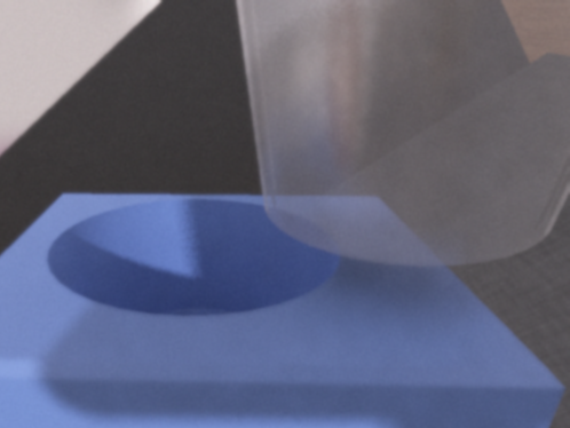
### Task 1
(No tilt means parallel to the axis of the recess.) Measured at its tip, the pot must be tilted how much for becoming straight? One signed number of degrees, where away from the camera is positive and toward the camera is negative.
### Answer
-5°
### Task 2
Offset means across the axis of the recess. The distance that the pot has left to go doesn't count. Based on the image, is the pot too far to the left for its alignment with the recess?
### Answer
No
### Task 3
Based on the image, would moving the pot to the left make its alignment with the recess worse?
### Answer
No
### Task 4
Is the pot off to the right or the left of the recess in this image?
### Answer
The right
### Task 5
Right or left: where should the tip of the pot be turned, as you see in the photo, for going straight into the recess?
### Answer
left
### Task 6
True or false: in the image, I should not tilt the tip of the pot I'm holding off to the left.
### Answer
False
